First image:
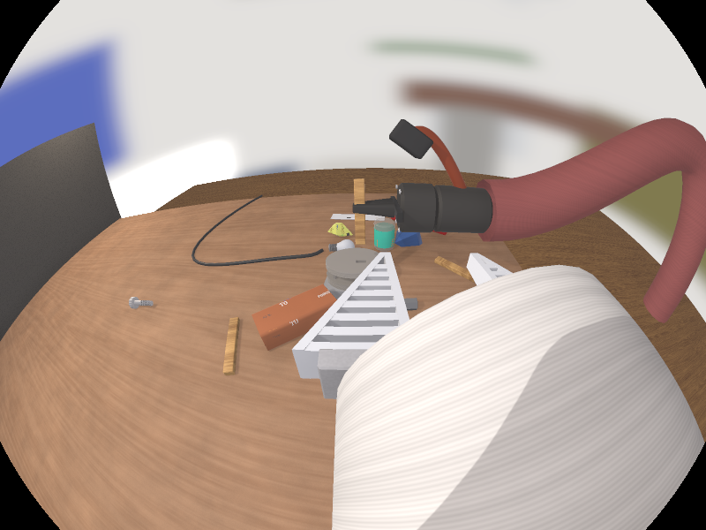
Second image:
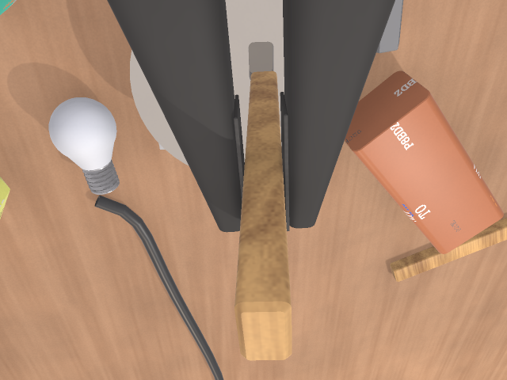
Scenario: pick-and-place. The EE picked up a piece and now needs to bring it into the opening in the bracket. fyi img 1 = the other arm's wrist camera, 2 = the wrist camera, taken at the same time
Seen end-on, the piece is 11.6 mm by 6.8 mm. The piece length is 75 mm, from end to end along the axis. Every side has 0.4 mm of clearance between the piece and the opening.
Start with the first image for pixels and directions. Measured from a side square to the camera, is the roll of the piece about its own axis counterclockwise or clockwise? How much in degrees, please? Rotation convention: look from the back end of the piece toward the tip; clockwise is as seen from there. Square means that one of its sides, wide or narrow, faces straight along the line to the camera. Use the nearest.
Unclear from this view: somewhere between 19° clockwise and 28° counterclockwise. I'd look again from closer, or from another side.
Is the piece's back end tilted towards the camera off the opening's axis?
no
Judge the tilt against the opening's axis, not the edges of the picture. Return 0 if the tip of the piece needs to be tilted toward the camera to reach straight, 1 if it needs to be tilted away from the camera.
1
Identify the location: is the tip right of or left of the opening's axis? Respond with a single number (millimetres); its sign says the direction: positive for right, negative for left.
0
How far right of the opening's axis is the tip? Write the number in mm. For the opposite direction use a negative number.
0
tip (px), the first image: [360, 244]
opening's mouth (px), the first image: [360, 261]
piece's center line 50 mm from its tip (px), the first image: [359, 201]
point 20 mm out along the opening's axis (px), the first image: [360, 245]
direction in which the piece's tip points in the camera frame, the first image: [0.03, 0.91, 0.41]
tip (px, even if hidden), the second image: [264, 91]
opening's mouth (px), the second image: [261, 62]
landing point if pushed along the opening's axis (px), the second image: [262, 62]
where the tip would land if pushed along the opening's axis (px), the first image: [360, 261]
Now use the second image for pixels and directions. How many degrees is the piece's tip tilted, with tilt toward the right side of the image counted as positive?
2°
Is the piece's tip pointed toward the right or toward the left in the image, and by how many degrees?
Toward the right, 2°
